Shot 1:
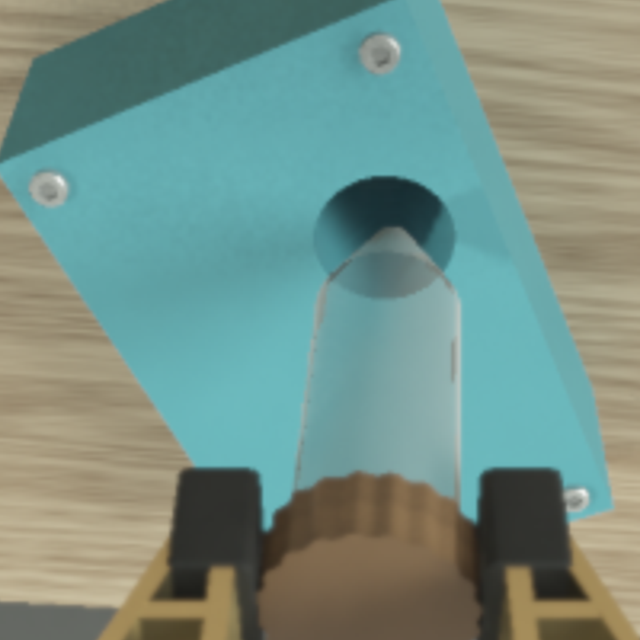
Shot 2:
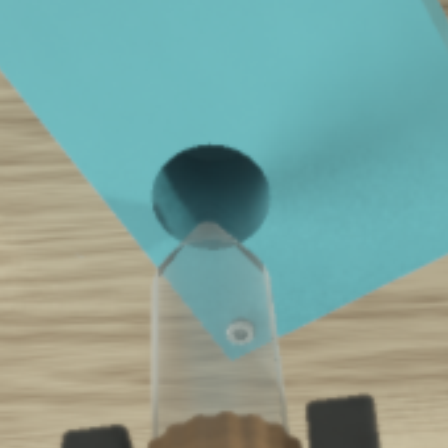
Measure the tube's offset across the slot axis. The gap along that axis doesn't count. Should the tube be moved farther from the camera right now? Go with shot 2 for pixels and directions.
No
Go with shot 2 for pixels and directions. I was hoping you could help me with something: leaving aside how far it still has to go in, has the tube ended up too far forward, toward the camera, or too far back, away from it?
back
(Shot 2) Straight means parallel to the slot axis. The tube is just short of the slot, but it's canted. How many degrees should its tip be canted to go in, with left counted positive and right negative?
-3°
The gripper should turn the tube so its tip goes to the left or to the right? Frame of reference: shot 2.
So the tip goes to the right.
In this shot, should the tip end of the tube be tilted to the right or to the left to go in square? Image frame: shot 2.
It should be tilted to the right.
